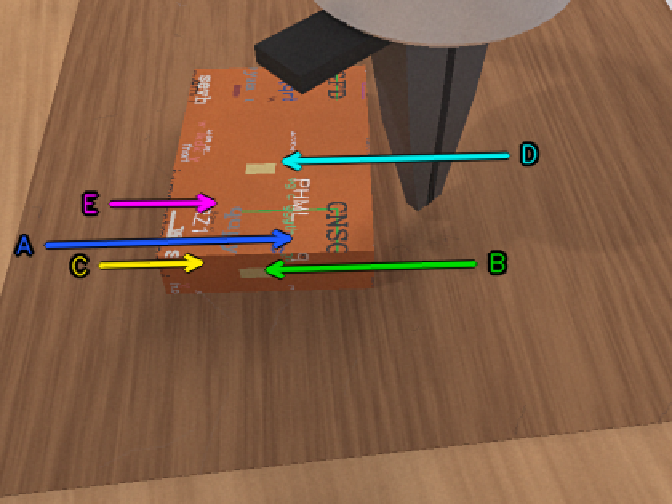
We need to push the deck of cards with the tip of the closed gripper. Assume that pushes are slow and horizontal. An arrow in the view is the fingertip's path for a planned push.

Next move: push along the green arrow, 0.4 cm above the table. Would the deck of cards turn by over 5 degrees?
Yes.
